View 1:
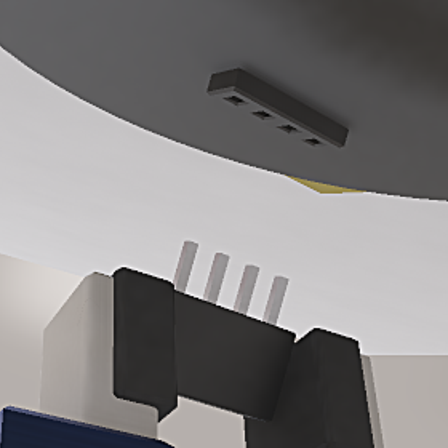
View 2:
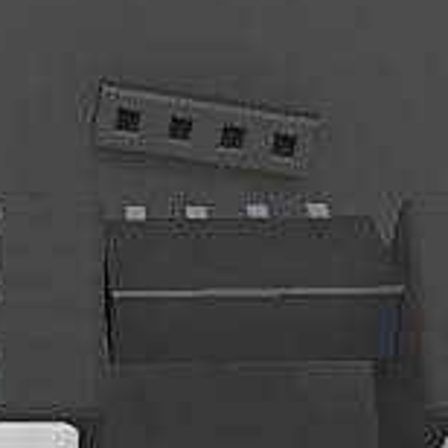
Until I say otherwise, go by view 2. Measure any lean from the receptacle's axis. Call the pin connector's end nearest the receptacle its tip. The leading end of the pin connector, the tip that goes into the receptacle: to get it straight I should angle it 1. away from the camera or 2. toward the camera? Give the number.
1

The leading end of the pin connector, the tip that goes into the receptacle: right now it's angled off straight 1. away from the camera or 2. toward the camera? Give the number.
2

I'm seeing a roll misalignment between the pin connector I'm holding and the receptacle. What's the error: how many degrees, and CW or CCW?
10° CCW

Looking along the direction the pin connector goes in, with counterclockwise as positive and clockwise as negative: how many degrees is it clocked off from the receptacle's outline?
10°

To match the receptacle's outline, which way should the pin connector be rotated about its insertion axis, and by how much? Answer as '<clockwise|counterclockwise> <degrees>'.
clockwise 10
